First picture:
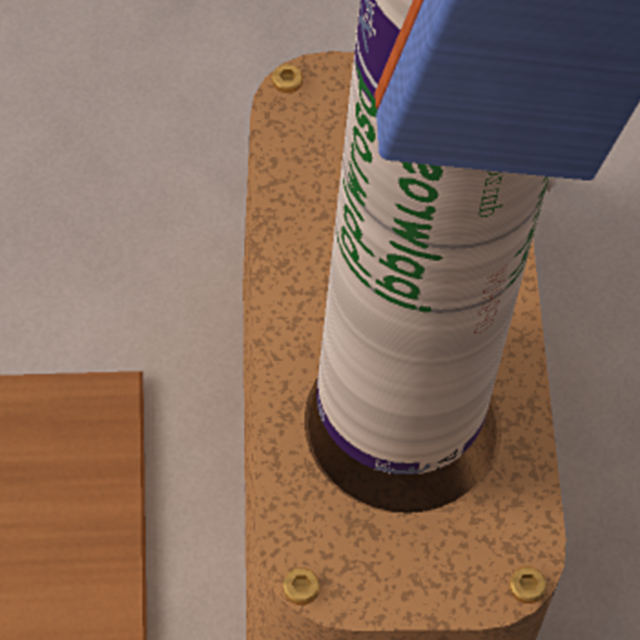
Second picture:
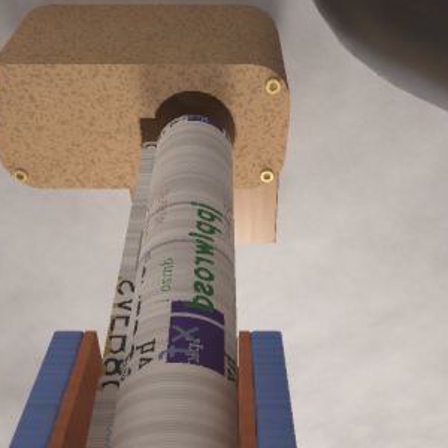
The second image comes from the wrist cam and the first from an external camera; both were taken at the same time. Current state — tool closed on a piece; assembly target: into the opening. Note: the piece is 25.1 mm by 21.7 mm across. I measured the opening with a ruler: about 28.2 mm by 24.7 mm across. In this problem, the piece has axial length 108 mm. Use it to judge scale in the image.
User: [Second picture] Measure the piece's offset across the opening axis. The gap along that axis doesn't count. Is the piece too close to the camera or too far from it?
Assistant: Too far

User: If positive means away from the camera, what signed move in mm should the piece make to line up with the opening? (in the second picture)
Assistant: -1 mm

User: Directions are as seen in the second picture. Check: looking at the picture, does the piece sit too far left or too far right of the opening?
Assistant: Too far right
